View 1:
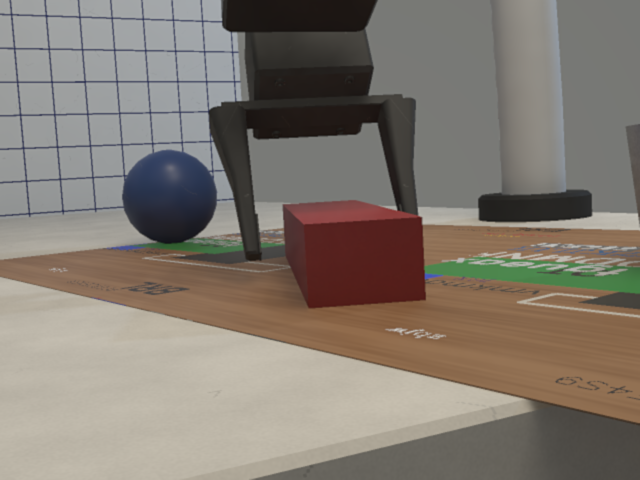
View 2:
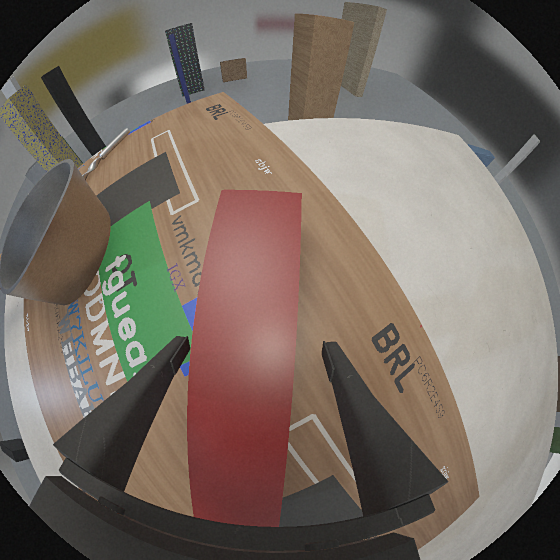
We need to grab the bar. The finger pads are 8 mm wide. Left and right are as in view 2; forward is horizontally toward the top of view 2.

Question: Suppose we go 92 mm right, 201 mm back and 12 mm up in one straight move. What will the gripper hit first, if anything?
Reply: The bar
